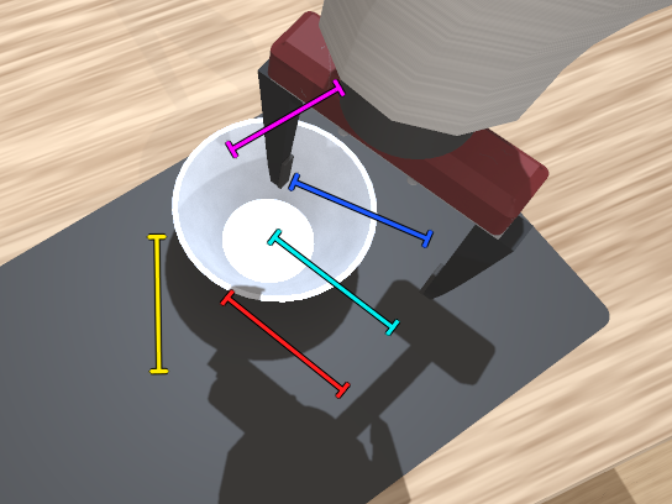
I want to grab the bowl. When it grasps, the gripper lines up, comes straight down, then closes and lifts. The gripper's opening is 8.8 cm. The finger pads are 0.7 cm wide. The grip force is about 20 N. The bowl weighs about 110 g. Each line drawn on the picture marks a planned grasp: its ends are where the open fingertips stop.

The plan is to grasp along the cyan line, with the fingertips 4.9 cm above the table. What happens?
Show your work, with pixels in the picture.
Open fingertips: (274, 237) and (392, 327)
Way in: clear.
The fingers overlap it by 0.7 cm from their tips.
Width at the pads: 0.8 cm
Once gripped, the pads press on it about 20° from head-on.
Weight: about 110 g
Center of mass: (270, 226), 5.9 cm horizontally from the middle of where it's gripped
That's more twist than the pads can resist.
Answer: It swings in the fingers, since they grip too far from its center of mass.
